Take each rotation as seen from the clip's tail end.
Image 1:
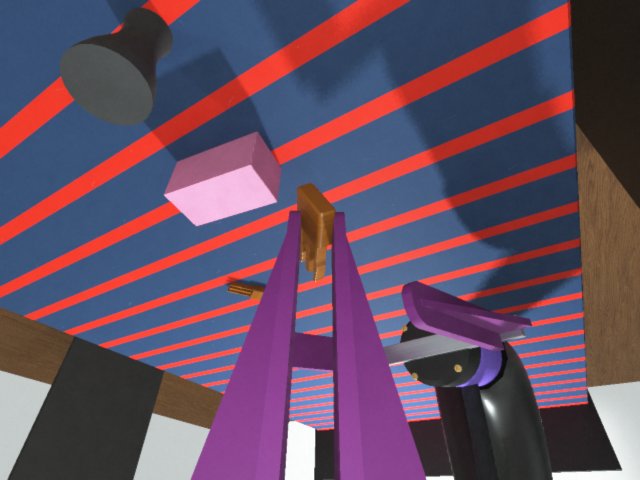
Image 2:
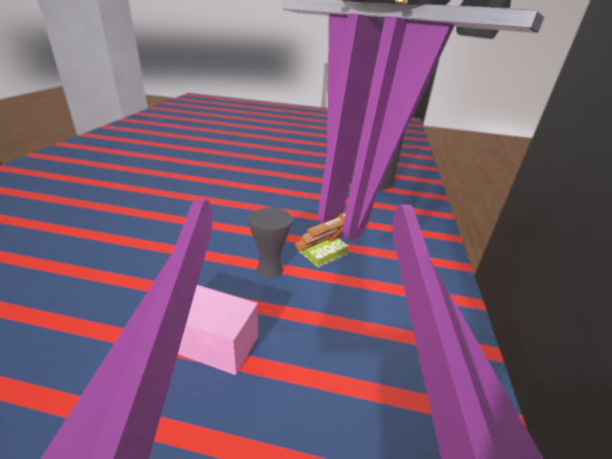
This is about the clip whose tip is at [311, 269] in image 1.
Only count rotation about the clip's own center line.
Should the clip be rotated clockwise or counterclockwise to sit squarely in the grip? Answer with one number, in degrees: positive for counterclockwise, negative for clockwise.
-30
